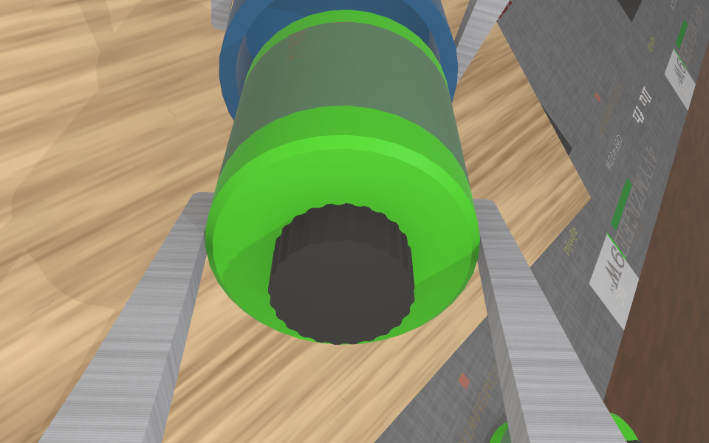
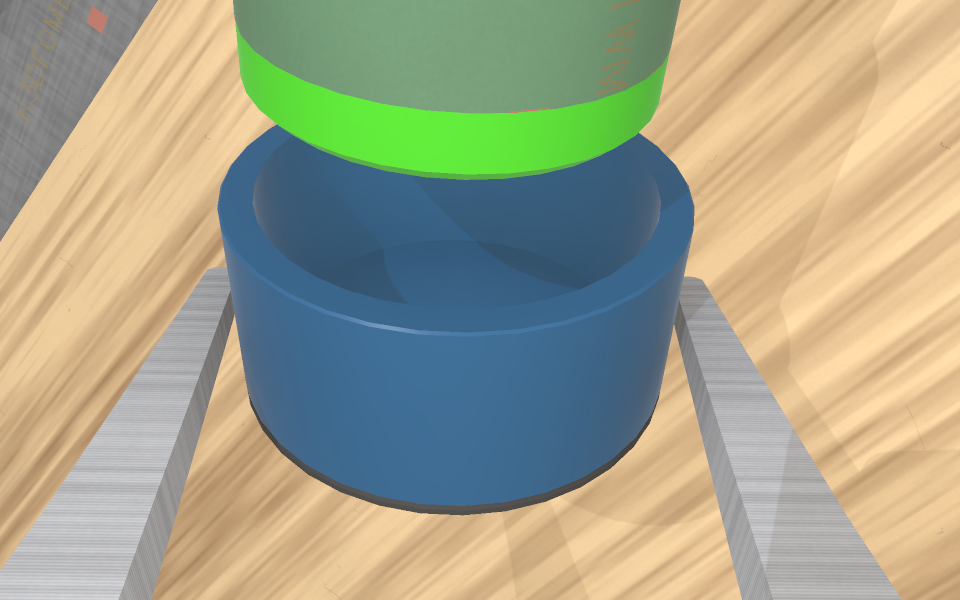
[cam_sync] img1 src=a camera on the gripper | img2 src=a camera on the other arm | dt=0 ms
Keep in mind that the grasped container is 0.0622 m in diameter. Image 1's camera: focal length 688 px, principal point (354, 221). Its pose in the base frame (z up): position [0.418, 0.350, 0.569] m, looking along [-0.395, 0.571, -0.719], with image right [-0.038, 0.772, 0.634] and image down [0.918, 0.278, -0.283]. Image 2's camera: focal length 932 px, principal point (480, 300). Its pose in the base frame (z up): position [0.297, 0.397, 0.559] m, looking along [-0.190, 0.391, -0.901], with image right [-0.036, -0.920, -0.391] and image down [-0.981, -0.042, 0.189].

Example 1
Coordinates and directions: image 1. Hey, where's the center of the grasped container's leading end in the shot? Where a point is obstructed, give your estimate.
(346, 106)

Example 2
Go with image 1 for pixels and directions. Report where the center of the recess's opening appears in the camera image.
(339, 81)

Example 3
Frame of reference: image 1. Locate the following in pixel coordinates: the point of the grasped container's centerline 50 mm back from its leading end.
(343, 206)

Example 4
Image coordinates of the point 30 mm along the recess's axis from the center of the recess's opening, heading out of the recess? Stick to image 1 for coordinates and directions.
(340, 130)

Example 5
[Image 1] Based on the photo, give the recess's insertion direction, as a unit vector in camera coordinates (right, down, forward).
[-0.03, -0.64, 0.77]

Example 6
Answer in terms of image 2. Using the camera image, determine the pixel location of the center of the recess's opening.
(458, 183)

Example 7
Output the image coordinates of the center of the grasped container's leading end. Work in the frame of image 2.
(452, 78)

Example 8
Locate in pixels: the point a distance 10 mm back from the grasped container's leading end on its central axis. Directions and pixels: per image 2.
(455, 14)

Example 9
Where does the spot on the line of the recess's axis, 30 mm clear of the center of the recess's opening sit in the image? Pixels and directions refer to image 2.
(461, 7)

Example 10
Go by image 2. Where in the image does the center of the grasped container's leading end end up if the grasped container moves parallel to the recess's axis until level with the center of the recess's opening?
(450, 191)

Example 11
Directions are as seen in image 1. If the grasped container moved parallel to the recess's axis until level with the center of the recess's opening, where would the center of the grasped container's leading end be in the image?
(344, 75)

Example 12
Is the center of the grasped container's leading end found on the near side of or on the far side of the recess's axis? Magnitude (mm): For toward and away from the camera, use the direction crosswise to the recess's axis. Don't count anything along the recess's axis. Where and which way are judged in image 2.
Near side, 3 mm

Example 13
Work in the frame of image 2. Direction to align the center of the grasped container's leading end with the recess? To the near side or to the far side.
Far side

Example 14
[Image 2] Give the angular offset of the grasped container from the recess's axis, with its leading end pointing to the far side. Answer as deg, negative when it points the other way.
1

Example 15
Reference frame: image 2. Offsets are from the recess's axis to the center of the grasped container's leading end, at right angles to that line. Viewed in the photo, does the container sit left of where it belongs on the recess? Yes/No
Yes

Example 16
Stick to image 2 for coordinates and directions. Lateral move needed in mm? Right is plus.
1 mm
